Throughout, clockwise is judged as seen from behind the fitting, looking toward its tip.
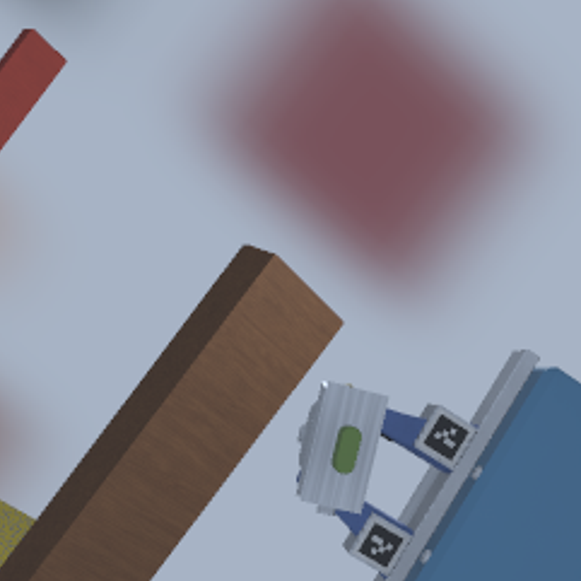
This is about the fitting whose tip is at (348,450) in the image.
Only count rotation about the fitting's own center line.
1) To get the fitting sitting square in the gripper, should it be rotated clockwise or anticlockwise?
Anticlockwise
